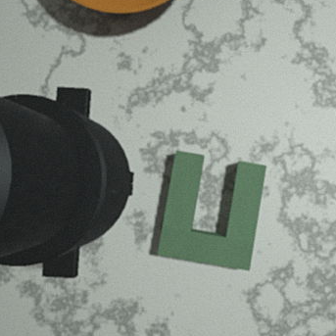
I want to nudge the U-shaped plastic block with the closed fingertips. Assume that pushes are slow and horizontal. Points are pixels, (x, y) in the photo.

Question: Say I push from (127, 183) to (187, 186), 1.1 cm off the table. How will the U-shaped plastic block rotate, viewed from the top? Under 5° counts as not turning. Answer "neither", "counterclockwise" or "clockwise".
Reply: clockwise
